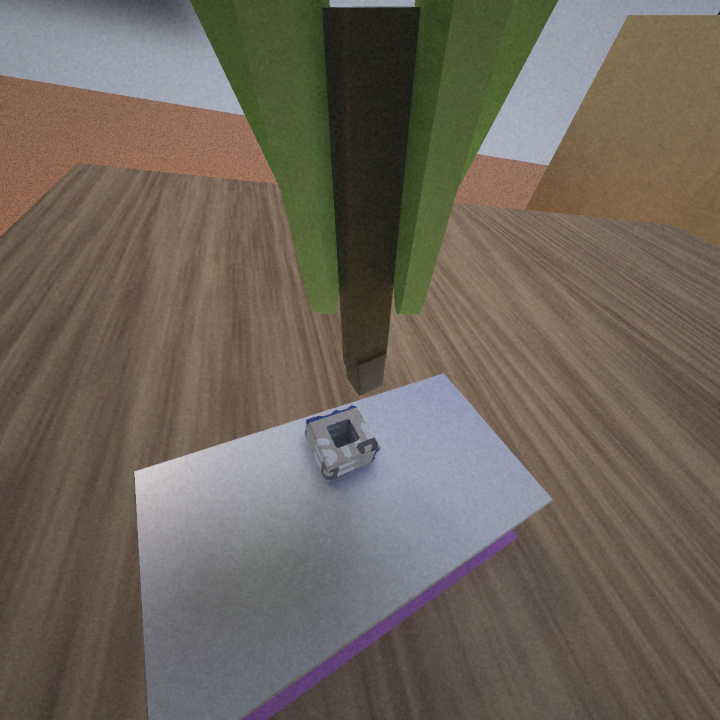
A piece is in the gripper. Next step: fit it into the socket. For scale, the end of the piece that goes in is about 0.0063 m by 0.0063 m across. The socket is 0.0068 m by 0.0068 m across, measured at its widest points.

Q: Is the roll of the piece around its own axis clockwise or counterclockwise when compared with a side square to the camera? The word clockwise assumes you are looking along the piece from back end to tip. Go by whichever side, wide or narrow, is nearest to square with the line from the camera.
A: counterclockwise

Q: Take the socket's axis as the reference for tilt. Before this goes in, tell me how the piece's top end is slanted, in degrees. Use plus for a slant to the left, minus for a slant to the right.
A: +9°

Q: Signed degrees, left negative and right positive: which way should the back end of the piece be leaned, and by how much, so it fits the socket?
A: +9°

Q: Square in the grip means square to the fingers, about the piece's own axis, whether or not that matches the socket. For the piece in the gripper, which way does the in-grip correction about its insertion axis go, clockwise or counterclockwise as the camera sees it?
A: clockwise

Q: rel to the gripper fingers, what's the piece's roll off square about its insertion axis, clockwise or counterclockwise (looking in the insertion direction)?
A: counterclockwise

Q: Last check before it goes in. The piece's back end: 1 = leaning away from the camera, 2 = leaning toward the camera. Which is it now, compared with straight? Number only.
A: 2

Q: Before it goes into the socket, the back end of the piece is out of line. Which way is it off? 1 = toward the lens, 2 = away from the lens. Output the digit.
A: 1

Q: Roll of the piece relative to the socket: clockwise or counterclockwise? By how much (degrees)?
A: counterclockwise, 2 degrees

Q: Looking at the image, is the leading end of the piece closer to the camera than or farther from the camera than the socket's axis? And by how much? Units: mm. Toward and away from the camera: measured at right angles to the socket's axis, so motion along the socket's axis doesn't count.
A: farther, 3 mm

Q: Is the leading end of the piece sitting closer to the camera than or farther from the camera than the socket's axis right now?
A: farther
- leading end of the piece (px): [364, 381]
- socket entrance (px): [343, 432]
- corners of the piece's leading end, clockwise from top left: [345, 377], [369, 366], [383, 385], [359, 397]
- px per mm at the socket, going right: 3.8
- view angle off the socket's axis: 32 degrees
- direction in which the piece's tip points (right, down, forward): [0.00, 0.65, 0.76]
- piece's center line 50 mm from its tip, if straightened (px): [447, 98]
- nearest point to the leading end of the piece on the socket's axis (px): [354, 388]
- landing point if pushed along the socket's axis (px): [351, 425]
